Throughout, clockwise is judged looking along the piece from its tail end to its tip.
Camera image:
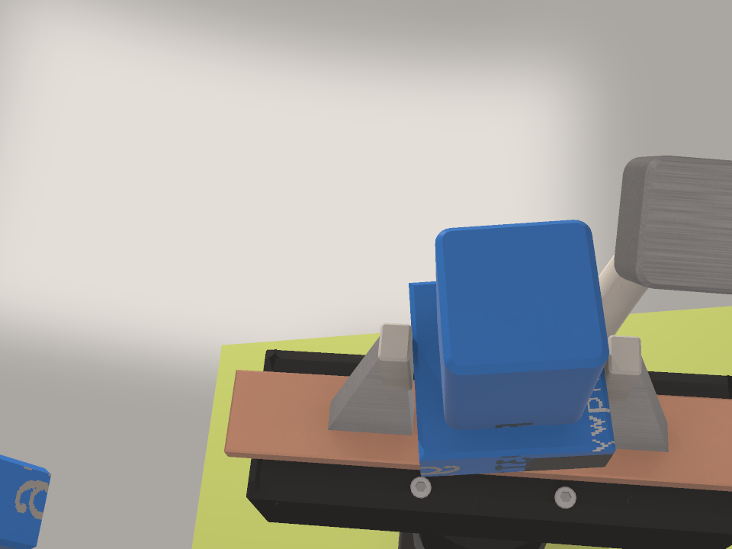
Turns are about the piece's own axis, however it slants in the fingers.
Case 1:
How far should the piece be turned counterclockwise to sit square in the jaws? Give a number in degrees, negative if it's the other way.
7
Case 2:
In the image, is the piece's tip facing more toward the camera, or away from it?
toward
